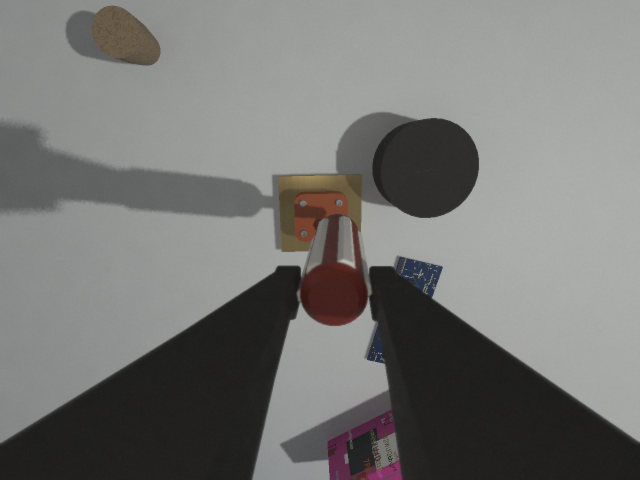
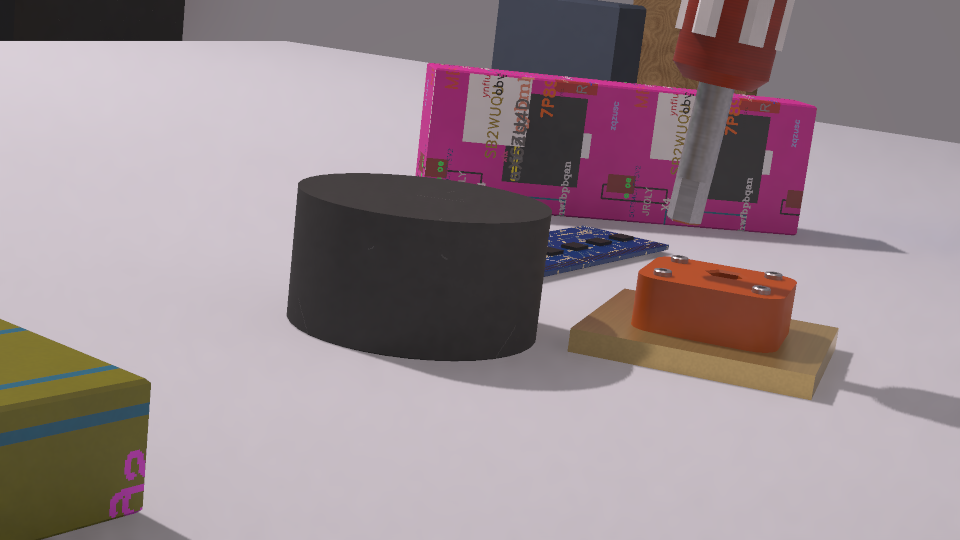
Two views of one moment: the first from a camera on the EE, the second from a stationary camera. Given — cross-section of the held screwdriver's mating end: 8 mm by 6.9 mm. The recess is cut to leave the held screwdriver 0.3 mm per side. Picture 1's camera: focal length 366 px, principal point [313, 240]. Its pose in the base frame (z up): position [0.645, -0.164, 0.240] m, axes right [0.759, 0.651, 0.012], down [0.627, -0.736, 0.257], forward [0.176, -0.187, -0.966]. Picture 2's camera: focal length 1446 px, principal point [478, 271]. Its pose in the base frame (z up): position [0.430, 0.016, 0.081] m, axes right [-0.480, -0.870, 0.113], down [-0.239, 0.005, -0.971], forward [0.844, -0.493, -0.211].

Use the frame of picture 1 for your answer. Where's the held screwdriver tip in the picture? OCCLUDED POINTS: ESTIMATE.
[338, 219]
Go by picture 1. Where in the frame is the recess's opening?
[319, 224]
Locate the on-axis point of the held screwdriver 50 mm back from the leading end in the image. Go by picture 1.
[336, 244]
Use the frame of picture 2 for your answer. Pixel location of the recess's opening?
[726, 274]
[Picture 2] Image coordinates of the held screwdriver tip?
[683, 221]
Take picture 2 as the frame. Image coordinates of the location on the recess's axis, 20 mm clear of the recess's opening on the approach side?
[739, 188]
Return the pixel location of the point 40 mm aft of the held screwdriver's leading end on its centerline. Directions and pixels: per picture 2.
[726, 46]
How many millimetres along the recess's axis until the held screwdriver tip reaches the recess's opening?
11 mm
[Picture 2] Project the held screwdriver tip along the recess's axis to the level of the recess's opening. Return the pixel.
[676, 270]
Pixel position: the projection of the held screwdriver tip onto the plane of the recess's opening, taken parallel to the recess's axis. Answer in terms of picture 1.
[336, 215]
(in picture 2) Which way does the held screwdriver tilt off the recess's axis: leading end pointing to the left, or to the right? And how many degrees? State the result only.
left, 5°
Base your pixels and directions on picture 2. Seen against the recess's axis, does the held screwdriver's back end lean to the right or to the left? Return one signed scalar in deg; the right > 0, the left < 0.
+5
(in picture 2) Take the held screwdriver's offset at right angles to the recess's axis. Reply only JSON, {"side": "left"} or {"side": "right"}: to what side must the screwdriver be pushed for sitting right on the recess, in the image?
{"side": "right"}
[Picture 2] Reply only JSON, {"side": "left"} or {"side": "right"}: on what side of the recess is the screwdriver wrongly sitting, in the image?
{"side": "left"}
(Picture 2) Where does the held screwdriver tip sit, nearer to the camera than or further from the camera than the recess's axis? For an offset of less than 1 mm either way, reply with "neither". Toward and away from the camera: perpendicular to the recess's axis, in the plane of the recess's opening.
nearer
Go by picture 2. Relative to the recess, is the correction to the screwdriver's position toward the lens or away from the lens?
Away from the lens
